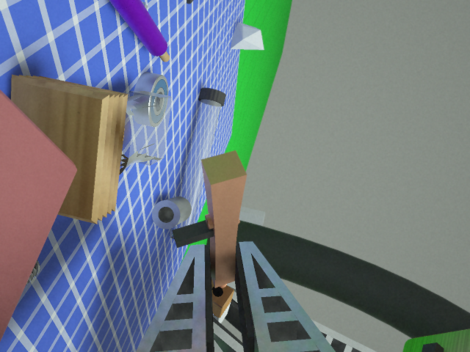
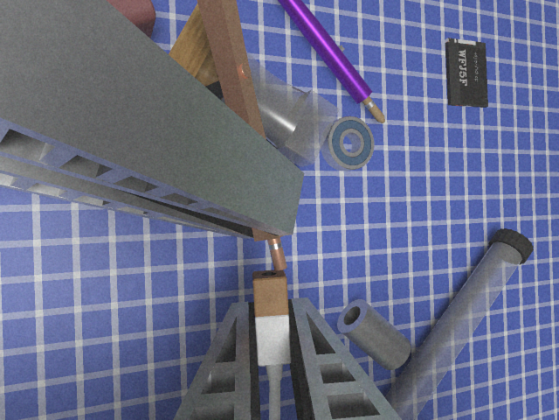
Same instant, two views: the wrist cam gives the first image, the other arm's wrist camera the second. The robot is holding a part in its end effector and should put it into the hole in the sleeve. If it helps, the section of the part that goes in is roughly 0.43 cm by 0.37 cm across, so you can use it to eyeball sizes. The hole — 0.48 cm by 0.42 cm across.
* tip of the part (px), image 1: (222, 283)
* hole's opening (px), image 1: (217, 291)
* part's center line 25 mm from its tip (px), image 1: (222, 260)
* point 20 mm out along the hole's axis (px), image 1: (223, 267)
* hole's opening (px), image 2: (268, 273)
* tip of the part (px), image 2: (280, 268)
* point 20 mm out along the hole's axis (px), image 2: (264, 202)
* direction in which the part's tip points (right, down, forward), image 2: [0.23, 0.97, 0.07]
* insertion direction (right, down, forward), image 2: [0.06, 1.00, 0.08]
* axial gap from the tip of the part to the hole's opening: 1.1 mm
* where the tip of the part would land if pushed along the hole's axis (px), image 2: (281, 272)
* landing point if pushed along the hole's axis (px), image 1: (222, 284)
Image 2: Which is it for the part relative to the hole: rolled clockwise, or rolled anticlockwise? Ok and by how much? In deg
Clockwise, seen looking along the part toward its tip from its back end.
38 degrees clockwise
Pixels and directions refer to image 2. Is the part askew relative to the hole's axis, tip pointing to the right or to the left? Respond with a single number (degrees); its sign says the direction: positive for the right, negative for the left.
10
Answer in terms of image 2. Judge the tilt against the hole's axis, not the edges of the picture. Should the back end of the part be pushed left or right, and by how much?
Right, 10°
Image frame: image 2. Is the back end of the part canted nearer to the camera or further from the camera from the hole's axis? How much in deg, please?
0 degrees
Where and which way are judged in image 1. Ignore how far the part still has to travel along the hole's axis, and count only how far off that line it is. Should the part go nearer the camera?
Yes
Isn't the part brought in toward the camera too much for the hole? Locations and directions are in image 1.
No
